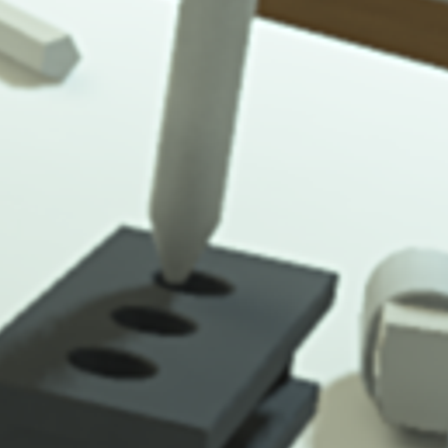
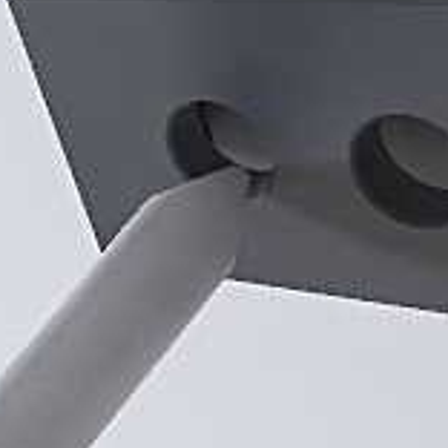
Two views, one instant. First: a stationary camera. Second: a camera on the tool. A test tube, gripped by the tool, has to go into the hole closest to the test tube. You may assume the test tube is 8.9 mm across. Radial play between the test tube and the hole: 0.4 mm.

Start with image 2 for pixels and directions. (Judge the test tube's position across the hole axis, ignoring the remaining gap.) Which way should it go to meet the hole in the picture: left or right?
Left
